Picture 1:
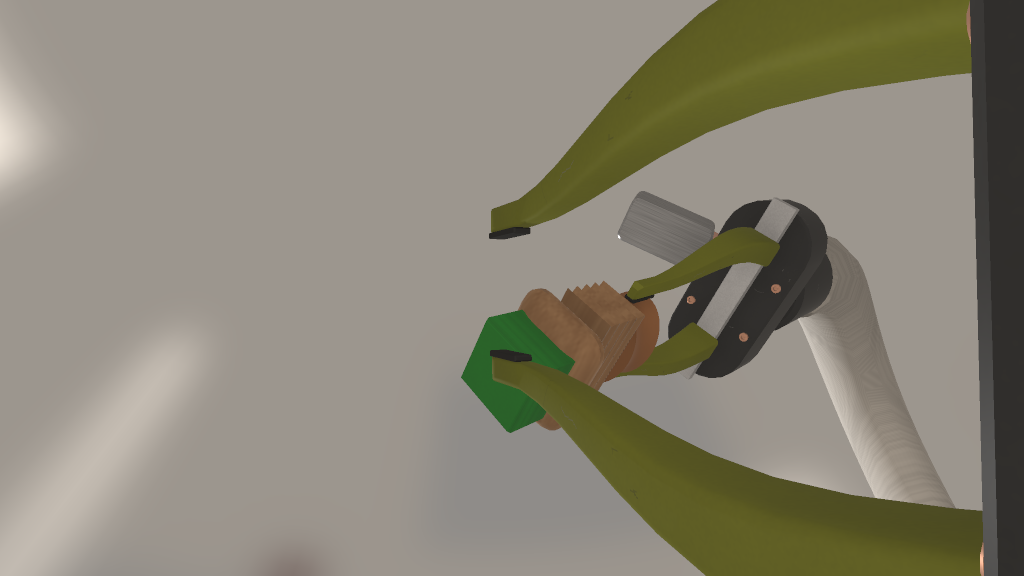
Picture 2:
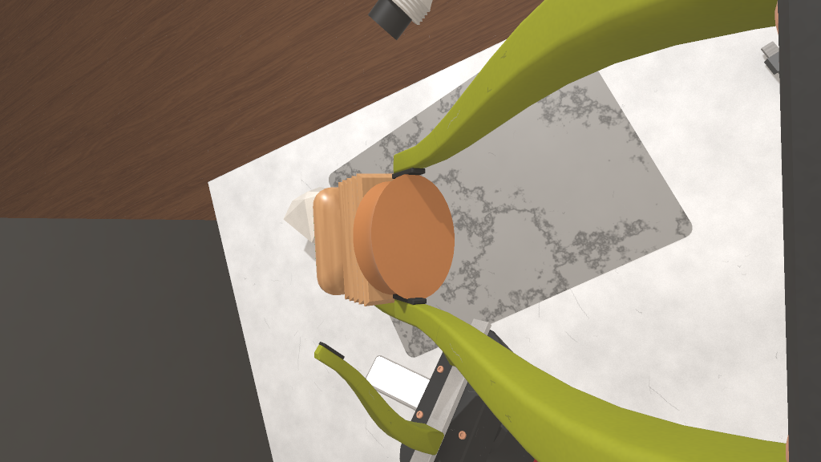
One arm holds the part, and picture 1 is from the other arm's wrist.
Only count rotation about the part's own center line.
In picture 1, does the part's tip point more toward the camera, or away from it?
Toward

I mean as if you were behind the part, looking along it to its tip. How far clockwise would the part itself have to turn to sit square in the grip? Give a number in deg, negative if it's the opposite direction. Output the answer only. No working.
3

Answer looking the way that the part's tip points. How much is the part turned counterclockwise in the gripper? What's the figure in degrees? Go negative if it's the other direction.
3
